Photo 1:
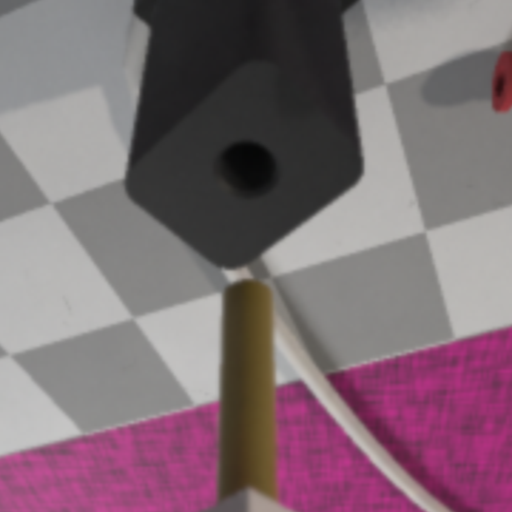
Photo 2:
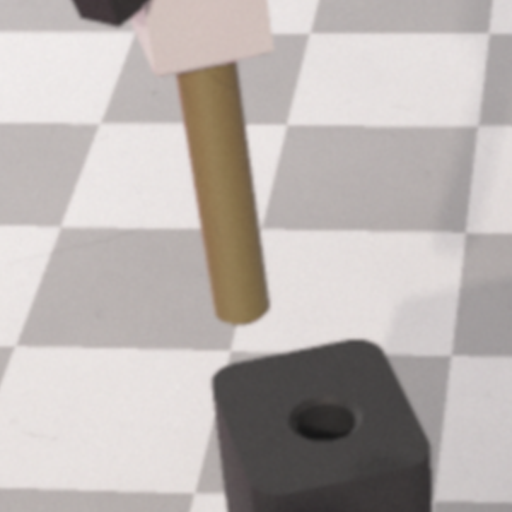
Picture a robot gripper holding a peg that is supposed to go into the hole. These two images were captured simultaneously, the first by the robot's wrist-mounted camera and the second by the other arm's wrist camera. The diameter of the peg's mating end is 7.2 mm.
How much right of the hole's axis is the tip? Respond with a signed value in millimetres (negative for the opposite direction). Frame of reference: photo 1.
0.2
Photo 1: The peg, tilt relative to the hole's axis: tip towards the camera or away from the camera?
towards
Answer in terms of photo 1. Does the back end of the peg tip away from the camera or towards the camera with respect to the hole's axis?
away
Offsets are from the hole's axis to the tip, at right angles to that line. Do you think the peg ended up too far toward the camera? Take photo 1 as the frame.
No
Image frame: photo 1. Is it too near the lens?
No
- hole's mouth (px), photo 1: [247, 169]
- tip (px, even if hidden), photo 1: [247, 294]
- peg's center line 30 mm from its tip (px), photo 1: [247, 478]
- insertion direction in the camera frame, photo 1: [0.00, -0.79, 0.61]
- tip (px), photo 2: [242, 312]
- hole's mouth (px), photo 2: [325, 418]
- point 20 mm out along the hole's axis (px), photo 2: [315, 287]
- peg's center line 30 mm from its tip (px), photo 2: [210, 94]
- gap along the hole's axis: 13.3 mm
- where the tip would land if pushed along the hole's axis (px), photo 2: [251, 397]
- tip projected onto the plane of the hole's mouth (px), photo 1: [248, 232]
